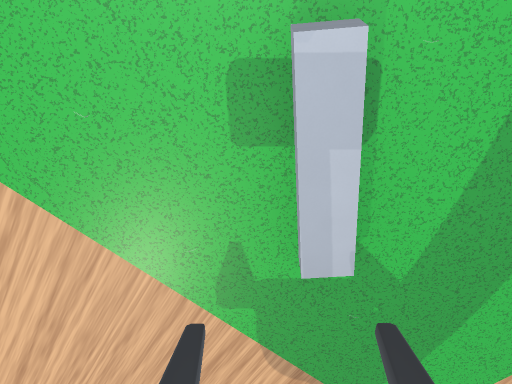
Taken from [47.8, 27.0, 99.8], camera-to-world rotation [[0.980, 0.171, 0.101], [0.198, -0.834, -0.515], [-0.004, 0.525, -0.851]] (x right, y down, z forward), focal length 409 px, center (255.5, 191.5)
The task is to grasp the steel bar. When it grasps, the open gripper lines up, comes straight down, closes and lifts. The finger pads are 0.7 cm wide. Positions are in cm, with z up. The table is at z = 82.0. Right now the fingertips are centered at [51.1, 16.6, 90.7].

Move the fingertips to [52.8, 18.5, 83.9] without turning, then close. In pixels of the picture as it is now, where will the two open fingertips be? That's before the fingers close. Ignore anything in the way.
[265, 183] and [390, 182]

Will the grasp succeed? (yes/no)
no

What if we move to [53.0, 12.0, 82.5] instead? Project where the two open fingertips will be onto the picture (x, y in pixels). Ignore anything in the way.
[244, 270] and [344, 269]

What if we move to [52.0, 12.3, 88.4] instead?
[220, 354] and [349, 354]
